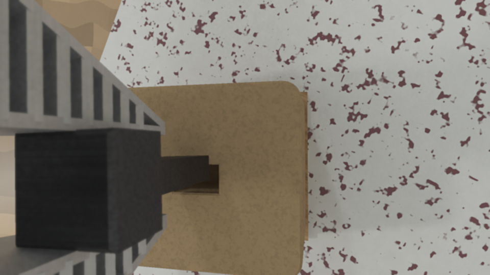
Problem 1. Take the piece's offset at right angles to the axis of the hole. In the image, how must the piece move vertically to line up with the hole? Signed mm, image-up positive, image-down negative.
-4.3 mm
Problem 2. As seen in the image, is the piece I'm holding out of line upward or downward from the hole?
upward
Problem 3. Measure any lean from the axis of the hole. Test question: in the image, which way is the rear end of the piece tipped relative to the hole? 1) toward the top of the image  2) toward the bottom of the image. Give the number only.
1
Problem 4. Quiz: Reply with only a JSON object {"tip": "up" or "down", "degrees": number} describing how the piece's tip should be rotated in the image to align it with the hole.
{"tip": "up", "degrees": 3}
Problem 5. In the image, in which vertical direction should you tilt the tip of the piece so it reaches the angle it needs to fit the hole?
Up
